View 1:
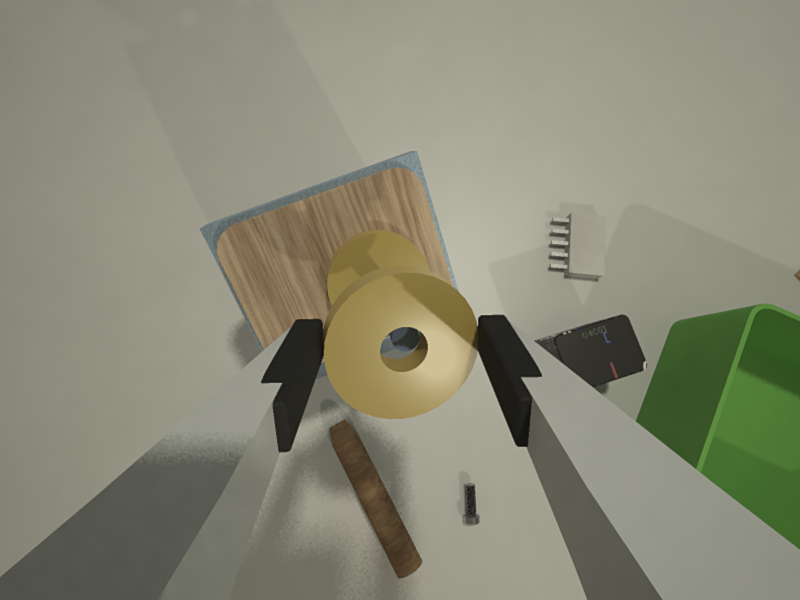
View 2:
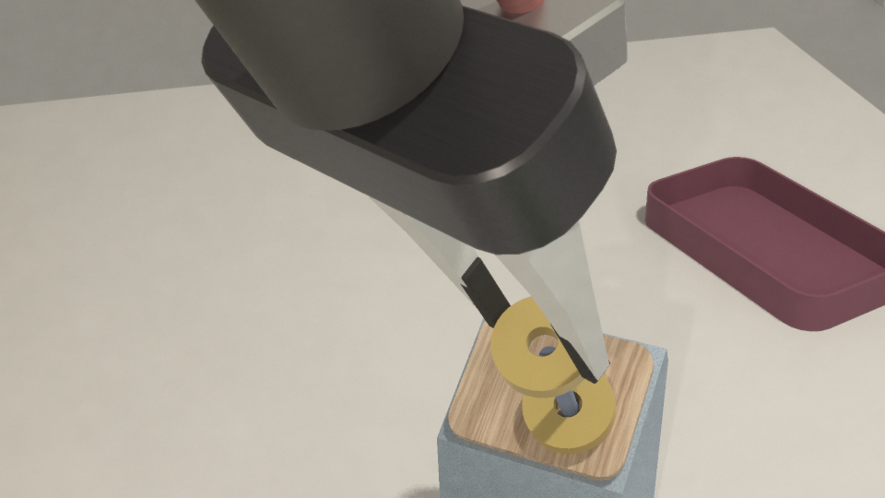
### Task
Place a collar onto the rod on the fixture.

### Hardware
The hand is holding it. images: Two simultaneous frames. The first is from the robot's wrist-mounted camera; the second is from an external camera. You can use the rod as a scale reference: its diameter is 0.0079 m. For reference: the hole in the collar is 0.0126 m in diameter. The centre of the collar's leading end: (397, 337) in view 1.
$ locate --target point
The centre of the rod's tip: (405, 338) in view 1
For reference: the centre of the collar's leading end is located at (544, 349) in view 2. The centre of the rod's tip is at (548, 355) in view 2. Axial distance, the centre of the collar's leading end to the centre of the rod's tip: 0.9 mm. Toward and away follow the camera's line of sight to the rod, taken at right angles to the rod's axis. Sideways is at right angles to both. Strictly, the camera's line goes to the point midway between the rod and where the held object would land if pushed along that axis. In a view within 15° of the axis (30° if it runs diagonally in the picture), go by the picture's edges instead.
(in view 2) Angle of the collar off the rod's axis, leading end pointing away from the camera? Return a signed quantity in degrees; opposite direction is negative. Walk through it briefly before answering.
Leading end at (544, 349)
10 mm back along its center line: (541, 339)
If it were straight, that would be at (540, 339)
The difference has a component of 0.7 px towards the camera
At about 2.35 px/mm, that's 0.7 / 2.35 = 0.3 mm
Its back end leans asin(0.3 / 10) = 2° that way, so its leading end points away from the camera
Final answer: 2
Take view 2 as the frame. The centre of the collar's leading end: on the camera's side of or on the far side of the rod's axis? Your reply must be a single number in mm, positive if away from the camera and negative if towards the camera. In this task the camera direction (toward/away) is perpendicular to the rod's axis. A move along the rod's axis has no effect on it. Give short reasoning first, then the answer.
View 2: leading end at (544, 349), rod at (548, 355)
View 1: leading end at (397, 337), rod at (405, 338)
Let g be the gap along the axis, d the offset away from view 2's camera, and s the offset to the right in view 2
s ≈ -0.7 mm
In view 2 it looks 2.7 mm out along the axis: 0.42 g + 0.91 d = 2.7
In view 1 it looks -1.1 mm out along the axis: 0.43 g - 0.76 d - 0.49 s = -1.1
Solving: g = 1.0 mm, d = 2.5 mm
Final answer: 2.5
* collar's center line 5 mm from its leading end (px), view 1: (401, 345)
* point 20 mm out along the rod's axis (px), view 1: (422, 372)
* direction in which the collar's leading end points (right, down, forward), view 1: [-0.22, -0.30, 0.93]
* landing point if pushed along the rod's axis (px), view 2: (545, 350)
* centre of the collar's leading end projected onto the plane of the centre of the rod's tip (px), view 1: (397, 336)
